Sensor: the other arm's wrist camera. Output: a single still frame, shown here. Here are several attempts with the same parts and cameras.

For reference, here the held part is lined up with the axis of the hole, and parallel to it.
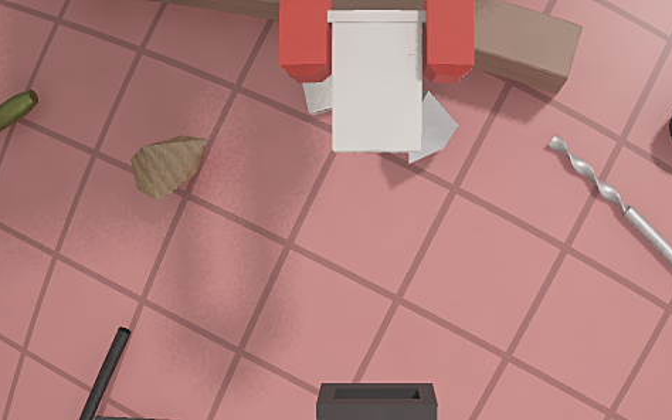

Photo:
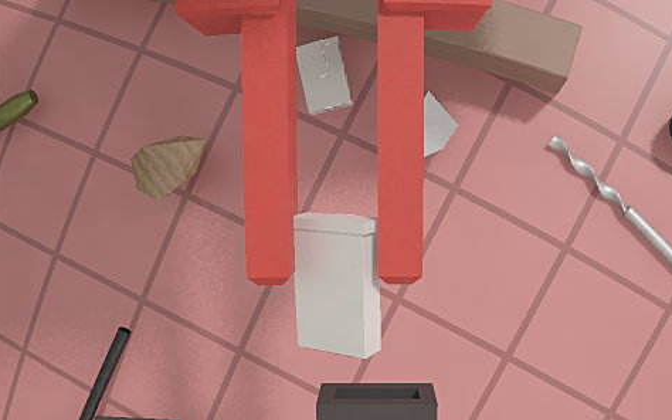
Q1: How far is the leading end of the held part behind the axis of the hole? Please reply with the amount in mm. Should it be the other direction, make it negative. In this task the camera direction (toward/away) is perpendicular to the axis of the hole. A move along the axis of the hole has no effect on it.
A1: +3.4
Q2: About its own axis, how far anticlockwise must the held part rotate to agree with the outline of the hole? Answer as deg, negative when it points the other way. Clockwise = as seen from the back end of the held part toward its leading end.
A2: +31.6
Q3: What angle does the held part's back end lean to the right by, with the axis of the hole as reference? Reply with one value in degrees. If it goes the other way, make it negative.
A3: -1.0
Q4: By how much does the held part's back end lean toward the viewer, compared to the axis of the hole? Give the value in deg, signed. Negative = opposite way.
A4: +5.4
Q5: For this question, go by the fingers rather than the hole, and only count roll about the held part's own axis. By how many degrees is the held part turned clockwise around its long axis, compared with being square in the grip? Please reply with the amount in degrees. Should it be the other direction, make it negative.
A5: +31.5

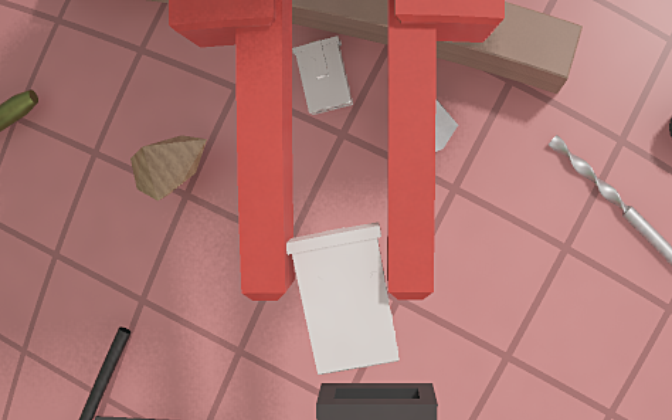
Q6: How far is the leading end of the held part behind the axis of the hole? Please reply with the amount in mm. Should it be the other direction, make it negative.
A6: +1.0
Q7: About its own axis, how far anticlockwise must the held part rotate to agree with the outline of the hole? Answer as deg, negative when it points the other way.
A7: 0.0
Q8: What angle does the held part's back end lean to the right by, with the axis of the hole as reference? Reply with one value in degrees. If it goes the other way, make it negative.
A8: -10.2
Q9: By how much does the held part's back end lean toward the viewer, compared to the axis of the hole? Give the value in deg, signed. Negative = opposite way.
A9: +2.3
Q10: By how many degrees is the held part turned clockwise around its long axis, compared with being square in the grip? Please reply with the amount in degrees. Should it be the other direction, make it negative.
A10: -0.2
